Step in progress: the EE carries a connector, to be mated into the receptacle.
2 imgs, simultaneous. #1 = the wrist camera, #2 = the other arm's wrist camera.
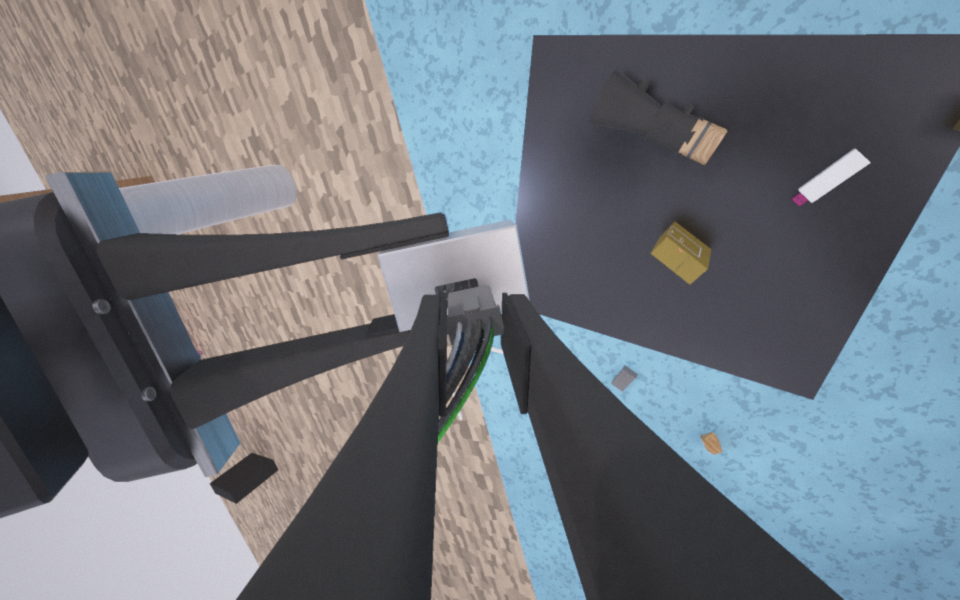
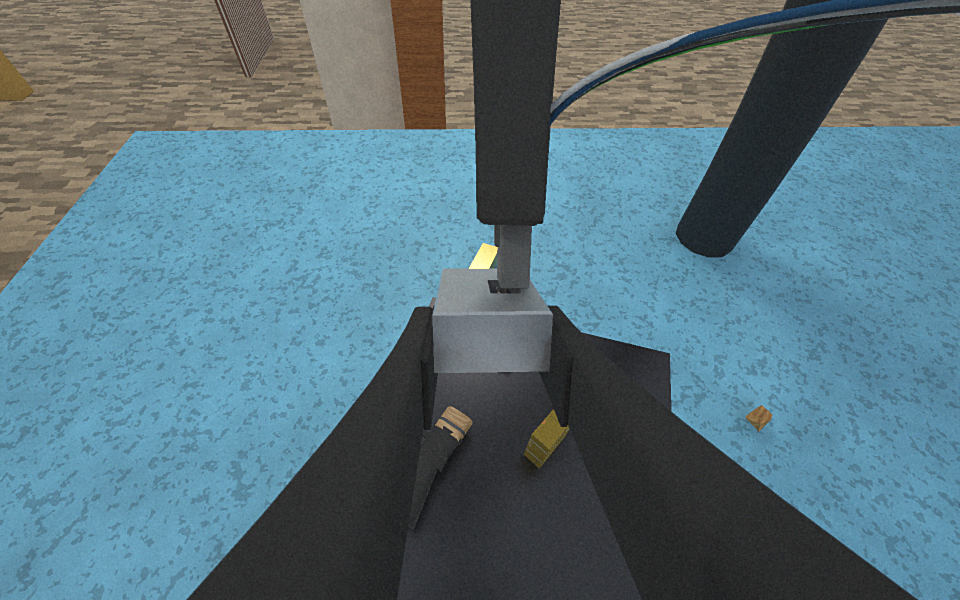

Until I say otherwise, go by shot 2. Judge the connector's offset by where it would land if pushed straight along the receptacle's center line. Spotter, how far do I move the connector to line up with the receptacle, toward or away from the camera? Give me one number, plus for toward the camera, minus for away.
+4 mm
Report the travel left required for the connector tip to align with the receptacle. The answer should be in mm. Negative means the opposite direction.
3
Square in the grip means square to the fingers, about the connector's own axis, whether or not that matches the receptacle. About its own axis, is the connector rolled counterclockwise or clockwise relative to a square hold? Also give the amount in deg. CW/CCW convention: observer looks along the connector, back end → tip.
Counterclockwise, 12 degrees
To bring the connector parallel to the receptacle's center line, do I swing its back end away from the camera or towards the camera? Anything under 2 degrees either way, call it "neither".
neither
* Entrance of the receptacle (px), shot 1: (458, 294)
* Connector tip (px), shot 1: (471, 299)
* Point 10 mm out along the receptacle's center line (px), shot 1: (458, 303)
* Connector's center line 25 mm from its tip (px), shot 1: (475, 326)
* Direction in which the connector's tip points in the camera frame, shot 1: [-0.07, -0.31, 0.95]
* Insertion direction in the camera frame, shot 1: [-0.07, -0.31, 0.95]
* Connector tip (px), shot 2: (512, 282)
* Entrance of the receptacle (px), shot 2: (503, 286)
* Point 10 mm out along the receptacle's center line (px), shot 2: (504, 252)
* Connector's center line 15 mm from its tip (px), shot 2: (513, 233)
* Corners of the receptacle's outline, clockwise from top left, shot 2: (487, 279), (515, 279), (522, 293), (490, 293)
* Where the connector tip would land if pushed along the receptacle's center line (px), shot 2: (512, 282)
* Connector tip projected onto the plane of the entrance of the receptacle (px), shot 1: (471, 299)
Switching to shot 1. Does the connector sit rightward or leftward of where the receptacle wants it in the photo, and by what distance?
Rightward, 4 mm
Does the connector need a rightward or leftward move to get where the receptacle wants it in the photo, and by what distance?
Leftward, 4 mm
